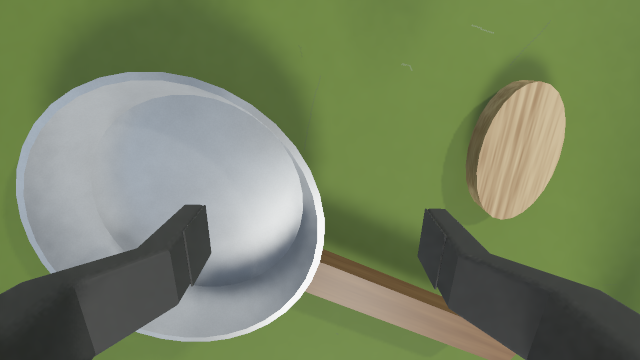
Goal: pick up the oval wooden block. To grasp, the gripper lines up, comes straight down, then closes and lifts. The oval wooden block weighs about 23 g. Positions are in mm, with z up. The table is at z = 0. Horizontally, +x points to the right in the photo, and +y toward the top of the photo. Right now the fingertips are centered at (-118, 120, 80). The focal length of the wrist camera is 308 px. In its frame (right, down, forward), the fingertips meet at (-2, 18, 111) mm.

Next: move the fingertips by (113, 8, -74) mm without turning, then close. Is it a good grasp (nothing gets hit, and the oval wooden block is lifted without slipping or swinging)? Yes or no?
Yes
